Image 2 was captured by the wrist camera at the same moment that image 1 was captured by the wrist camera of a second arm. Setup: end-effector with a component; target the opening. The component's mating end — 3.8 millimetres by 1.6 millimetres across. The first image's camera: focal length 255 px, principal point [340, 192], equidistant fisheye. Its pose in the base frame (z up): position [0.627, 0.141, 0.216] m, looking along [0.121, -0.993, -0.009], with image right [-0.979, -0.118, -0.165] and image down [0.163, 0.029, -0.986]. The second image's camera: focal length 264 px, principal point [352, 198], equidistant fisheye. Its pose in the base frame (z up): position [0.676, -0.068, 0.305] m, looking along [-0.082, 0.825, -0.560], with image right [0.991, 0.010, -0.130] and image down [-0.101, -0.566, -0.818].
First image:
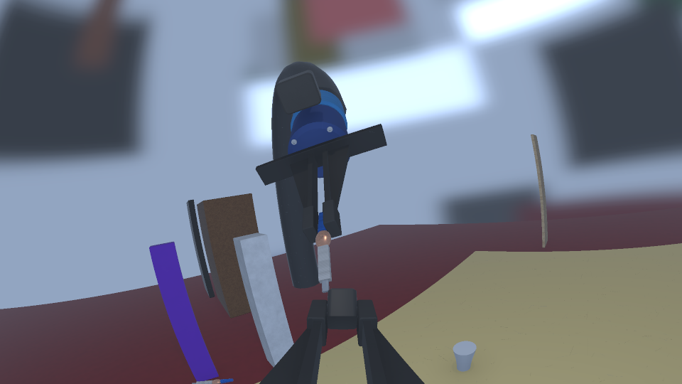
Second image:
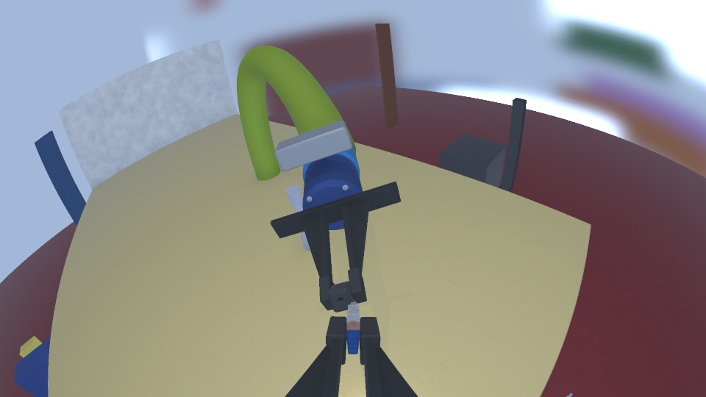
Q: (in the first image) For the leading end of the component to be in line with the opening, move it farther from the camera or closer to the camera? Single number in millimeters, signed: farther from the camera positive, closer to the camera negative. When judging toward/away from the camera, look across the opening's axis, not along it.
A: -4.0
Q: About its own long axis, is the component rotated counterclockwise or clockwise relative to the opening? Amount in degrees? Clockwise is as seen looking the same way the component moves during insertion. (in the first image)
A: Hard to tell from this view: somewhere between 43° clockwise and 1° clockwise. I'd look again from closer, or from another side.
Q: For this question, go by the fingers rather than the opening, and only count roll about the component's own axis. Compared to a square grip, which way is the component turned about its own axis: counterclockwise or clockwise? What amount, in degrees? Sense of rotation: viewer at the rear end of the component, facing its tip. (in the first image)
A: Can't tell exactly from this view: somewhere between 33° clockwise and 8° counterclockwise. I'd look again from closer, or from another side.
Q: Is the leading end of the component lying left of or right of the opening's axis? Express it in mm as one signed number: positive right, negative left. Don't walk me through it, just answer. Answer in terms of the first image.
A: -7.6
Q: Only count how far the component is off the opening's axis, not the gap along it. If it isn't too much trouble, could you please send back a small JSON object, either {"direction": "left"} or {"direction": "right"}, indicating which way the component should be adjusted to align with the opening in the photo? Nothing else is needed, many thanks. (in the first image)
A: {"direction": "right"}
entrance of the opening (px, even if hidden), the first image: [341, 292]
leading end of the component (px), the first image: [325, 291]
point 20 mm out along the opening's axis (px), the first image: [341, 261]
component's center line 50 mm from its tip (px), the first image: [322, 223]
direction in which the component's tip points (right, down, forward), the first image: [0.08, 0.60, -0.80]
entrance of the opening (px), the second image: [340, 299]
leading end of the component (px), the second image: [353, 303]
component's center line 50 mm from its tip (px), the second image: [353, 340]
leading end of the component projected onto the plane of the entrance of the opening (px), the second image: [354, 301]
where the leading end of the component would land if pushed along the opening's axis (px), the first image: [325, 296]
